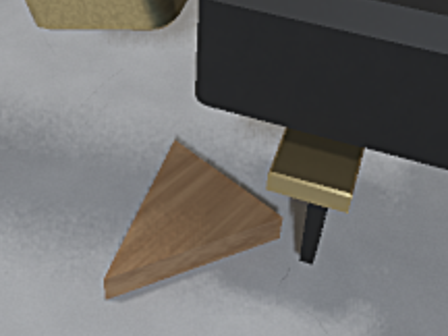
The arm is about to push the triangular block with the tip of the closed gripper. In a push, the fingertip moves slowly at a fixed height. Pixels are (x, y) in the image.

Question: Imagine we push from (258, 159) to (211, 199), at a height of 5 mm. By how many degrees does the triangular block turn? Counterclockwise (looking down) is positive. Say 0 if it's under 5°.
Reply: 0
